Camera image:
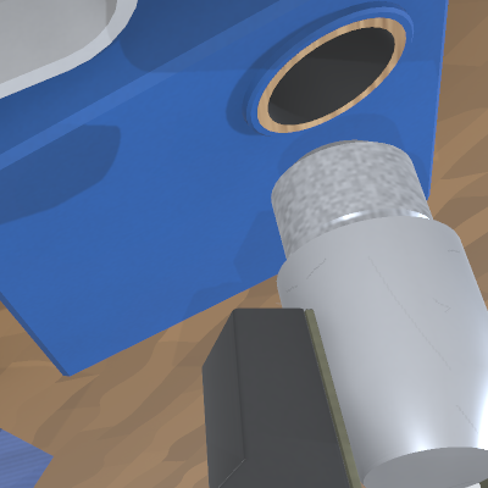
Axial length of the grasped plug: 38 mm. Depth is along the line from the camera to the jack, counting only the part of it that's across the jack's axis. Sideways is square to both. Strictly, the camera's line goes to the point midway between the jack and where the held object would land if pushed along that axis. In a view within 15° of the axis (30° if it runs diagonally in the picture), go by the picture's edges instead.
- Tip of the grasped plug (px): (336, 170)
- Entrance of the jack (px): (330, 78)
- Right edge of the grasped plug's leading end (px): (382, 150)
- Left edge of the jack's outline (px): (271, 118)
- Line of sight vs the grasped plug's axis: 54°
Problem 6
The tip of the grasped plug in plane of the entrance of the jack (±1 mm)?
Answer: No
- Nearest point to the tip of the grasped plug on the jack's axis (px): (379, 143)
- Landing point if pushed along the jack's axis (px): (289, 105)
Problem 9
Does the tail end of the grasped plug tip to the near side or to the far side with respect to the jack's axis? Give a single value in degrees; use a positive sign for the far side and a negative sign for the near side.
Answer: -13
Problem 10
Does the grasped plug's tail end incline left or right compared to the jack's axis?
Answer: Left
